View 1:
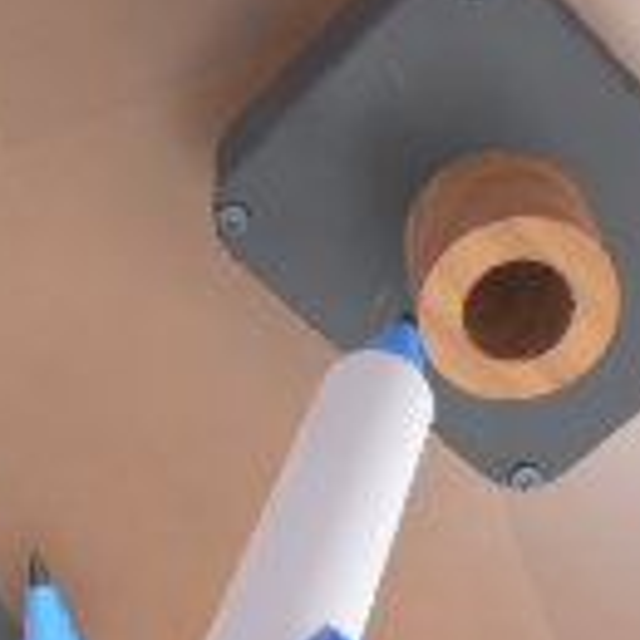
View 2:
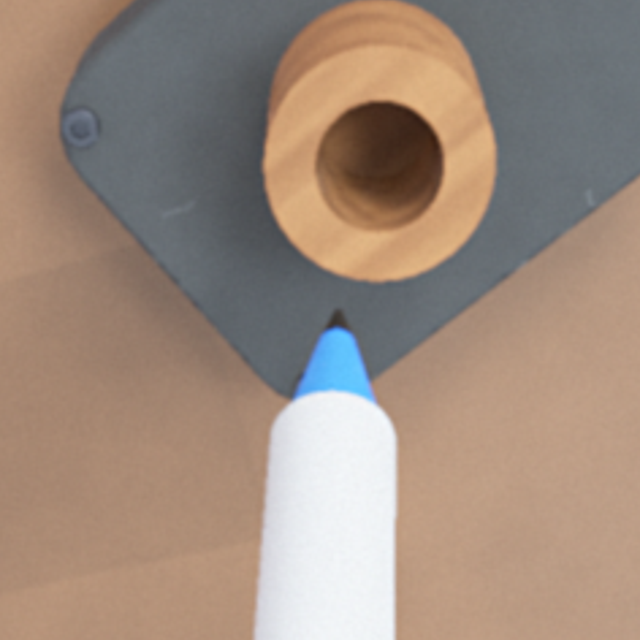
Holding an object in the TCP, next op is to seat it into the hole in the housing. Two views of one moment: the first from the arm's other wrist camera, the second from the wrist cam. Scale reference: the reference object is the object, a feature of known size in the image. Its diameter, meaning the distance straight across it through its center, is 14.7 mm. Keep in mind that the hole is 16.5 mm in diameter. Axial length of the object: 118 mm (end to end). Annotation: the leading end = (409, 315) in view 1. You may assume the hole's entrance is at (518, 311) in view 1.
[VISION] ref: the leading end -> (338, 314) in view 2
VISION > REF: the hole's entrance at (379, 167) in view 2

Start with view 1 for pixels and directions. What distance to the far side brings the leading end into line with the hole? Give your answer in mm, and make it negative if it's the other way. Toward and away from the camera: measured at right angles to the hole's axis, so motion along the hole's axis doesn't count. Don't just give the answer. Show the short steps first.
View 1: leading end at (409, 315), hole at (518, 311)
View 2: leading end at (338, 314), hole at (379, 167)
Let g be the gap along the axis, d the offset away from view 1's camera, and s the offset to the right in view 1
s ≈ -15.1 mm
In view 1 it looks -4.3 mm out along the axis: 0.46 g + 0.89 d + 0.06 s = -4.3
In view 2 it looks -7.1 mm across the axis (right is positive): 1.0 d - 0.05 s = -7.1
Solving: g = 7.8 mm, d = -7.9 mm
Answer: +7.9
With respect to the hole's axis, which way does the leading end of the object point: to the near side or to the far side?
Far side
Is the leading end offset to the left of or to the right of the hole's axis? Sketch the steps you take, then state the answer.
Leading end at (409, 315), hole at (518, 311)
Gap along the axis ≈ 7.8 mm
Pushed straight in, it lands at (404, 291)
Its miss has a component of 105.4 px left
Scale that way ≈ 6.98 px/mm
Offset = 105.4 / 6.98 = 15.1 mm
Answer: Left
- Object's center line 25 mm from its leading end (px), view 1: (376, 399)
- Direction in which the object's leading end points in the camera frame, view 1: [0.25, -0.56, 0.79]
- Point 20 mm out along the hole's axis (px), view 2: (384, 218)
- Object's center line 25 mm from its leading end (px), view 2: (332, 439)
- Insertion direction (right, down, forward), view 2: [0.00, -0.58, 0.81]
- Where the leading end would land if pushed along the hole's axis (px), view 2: (337, 292)
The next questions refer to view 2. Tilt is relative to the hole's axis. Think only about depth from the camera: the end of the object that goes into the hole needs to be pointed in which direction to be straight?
Away from the camera
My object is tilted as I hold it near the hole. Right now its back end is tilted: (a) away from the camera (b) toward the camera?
a
